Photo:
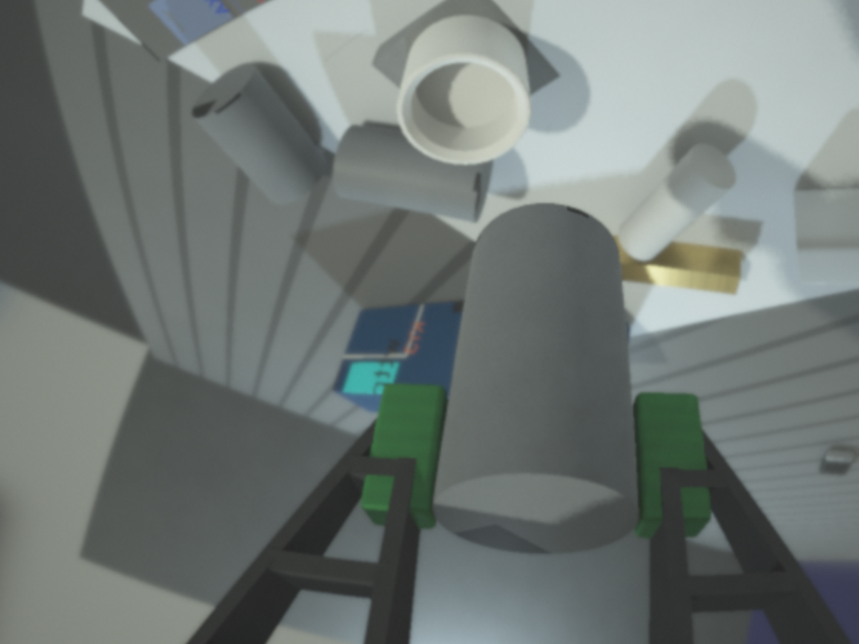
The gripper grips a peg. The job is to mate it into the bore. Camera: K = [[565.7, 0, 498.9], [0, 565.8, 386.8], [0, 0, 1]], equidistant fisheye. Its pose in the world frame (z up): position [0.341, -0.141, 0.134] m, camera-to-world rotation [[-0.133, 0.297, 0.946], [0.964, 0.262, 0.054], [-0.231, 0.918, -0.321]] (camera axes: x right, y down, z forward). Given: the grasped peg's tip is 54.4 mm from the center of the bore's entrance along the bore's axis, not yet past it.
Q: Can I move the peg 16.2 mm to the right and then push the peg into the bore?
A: No. That move goes the wrong way. Swing the peg's back end 6° to the right and 5° away from the viewer, pivoting on its leading end. Move the peg 16.2 mm to the left. Then guide it straight in.
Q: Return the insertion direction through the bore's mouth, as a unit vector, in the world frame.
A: [0.24, -0.22, -0.95]
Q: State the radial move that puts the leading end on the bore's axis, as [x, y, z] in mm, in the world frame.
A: [2.6, -15.4, 4.2]
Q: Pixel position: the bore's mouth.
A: x=464, y=112
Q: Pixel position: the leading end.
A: x=546, y=262
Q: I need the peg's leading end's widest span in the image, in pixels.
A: 146 px
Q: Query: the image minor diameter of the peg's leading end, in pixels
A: 110 px
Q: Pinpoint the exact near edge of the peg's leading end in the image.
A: x=549, y=202
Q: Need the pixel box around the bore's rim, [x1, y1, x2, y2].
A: [410, 65, 518, 155]
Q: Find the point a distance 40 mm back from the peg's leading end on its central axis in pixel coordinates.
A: x=538, y=457
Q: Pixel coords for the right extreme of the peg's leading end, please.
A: x=619, y=266
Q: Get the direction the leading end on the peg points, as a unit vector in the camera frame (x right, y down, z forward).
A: [0.08, -0.81, 0.58]
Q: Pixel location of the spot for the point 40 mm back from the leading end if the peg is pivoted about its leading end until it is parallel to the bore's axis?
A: x=564, y=467
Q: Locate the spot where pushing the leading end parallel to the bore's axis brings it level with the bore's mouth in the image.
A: x=529, y=109
